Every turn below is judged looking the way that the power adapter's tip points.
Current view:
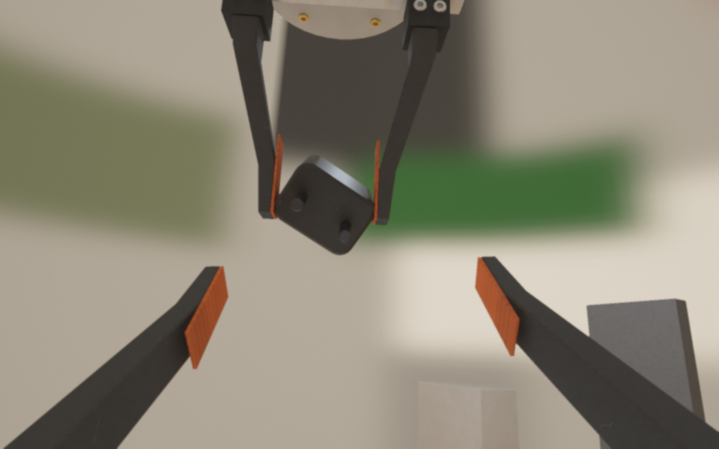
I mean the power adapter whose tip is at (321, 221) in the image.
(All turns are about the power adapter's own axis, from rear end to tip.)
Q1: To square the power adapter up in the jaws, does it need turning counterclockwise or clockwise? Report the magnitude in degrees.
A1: Clockwise, 31 degrees
